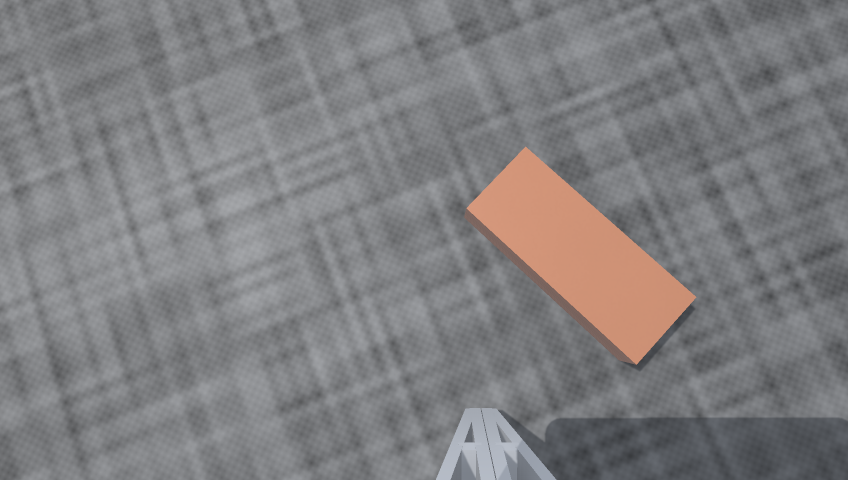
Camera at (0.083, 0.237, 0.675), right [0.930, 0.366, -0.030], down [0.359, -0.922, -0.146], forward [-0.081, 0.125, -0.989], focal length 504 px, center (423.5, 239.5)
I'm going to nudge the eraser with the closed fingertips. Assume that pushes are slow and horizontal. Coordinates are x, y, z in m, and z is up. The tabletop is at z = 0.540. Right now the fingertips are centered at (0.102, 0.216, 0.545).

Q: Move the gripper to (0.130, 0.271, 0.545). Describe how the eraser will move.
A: It slides, and turns counterclockwise by about 45° (seen from above).
